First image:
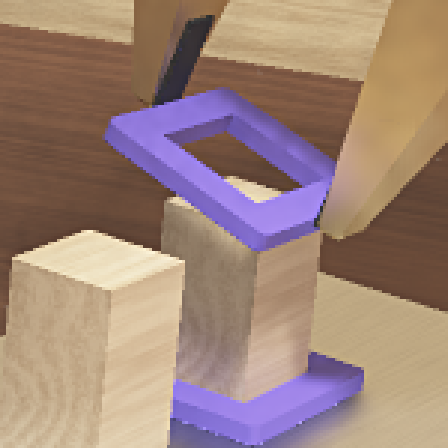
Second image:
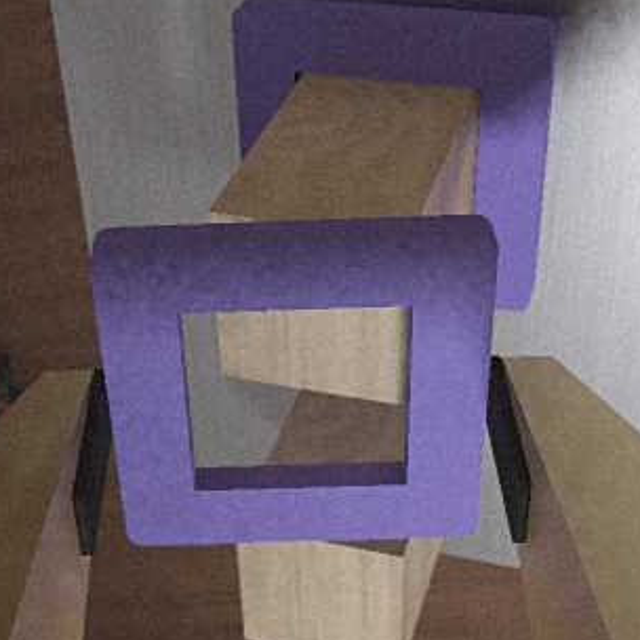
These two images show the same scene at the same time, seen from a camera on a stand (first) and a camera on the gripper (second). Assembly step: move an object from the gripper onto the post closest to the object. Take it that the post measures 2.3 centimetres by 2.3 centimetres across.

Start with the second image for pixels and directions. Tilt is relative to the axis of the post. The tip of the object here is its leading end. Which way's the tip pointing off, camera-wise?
Away from the camera.

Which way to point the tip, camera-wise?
Toward the camera.

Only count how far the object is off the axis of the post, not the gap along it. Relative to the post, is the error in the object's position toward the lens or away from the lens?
Away from the lens

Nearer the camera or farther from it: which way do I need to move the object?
Nearer the camera.

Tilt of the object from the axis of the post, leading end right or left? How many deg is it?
16.3° left

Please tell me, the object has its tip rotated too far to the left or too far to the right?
Too far to the left.

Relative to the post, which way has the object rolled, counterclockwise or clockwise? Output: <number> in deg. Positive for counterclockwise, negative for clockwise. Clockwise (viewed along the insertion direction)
-0.4

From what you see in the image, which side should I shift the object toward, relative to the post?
The left
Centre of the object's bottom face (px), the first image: (237, 175)
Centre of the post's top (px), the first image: (245, 202)
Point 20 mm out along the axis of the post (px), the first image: (254, 107)
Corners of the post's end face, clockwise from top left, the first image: (165, 200), (230, 176), (324, 204), (260, 230)
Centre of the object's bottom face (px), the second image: (296, 380)
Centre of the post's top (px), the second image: (309, 311)
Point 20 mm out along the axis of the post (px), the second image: (253, 418)
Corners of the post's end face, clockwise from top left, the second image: (207, 211), (409, 237), (406, 405), (221, 375)
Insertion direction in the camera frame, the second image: [0.32, -0.59, 0.74]
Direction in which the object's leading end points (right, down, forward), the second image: [0.01, -0.59, 0.80]
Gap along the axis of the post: 7 mm
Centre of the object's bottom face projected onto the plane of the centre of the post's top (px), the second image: (314, 345)
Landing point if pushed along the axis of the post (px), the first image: (234, 208)

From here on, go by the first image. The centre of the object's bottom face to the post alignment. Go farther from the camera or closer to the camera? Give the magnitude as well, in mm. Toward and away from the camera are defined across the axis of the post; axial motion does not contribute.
4 mm farther

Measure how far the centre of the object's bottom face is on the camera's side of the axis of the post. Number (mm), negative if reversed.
4
